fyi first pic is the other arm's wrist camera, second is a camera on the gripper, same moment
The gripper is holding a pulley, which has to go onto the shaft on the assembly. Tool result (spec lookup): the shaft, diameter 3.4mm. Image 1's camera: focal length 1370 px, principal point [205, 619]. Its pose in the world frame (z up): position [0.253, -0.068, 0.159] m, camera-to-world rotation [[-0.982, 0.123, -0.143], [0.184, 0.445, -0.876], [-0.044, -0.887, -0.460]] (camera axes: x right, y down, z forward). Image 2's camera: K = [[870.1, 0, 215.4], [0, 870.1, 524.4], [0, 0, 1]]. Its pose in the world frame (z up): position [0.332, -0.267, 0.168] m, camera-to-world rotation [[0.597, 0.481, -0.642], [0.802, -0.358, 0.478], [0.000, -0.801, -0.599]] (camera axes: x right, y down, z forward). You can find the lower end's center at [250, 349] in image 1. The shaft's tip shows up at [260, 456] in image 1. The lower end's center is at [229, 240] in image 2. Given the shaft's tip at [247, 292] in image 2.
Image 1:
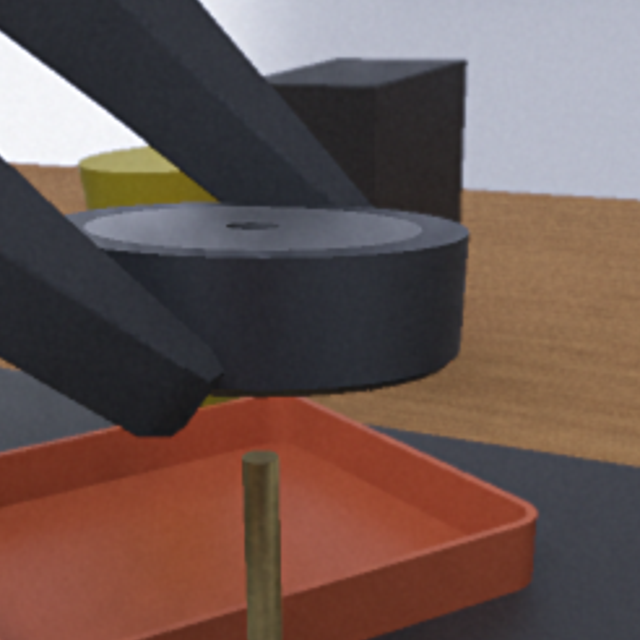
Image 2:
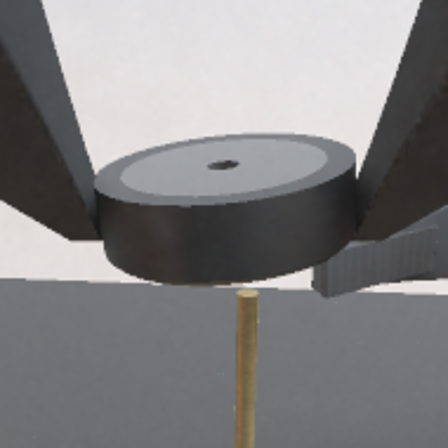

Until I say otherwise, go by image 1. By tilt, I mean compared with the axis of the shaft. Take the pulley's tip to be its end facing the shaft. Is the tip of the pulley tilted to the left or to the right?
The tip is tilted to the left.
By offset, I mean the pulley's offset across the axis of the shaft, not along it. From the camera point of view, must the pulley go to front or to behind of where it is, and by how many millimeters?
To front, 3.6 mm
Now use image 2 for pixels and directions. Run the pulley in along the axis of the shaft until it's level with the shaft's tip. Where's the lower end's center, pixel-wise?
[228, 297]
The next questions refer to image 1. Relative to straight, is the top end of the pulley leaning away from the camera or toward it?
It leans 4 degrees away from the camera.
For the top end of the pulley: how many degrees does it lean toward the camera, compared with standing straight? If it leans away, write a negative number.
-4°
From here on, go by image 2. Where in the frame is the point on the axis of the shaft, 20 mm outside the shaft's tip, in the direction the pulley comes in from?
[250, 160]
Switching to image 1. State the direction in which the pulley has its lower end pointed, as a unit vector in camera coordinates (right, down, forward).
[-0.01, 0.92, 0.39]
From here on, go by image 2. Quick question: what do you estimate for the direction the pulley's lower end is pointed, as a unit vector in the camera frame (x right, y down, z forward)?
[0.09, 0.80, 0.59]
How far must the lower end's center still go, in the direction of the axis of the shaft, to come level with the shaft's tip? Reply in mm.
9.0 mm
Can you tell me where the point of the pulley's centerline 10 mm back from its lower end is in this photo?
[223, 171]
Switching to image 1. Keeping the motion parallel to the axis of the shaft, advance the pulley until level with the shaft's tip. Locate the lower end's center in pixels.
[253, 443]
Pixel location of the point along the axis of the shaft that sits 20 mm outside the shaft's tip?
[254, 235]
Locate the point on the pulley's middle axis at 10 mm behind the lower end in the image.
[252, 236]
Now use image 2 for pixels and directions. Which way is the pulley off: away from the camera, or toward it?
toward
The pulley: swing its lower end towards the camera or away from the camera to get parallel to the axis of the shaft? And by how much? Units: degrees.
0°
